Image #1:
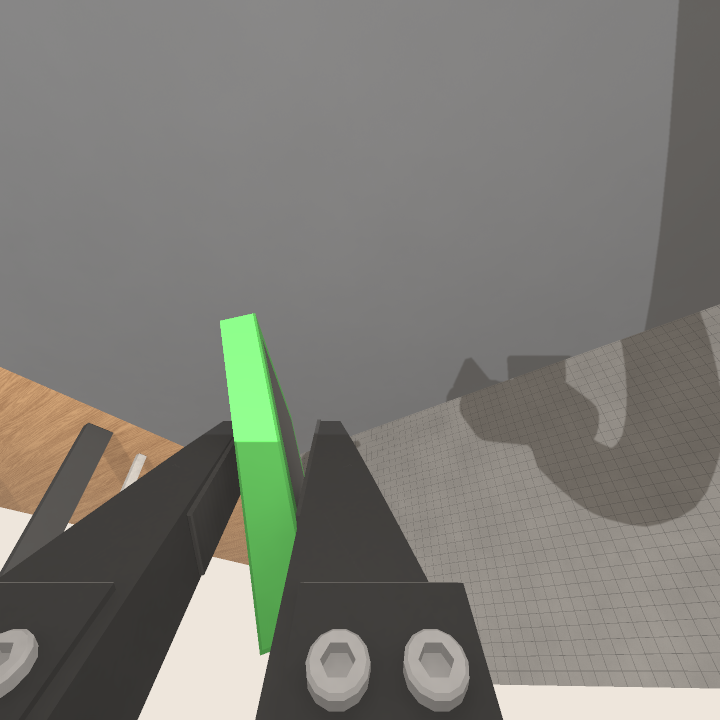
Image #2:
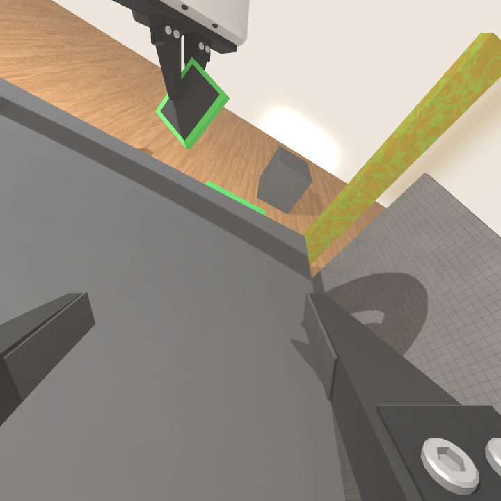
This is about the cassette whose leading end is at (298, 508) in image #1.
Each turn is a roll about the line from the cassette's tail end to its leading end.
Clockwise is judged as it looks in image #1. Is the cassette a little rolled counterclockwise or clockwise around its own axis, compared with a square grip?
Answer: Counterclockwise

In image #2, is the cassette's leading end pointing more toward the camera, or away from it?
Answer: Toward
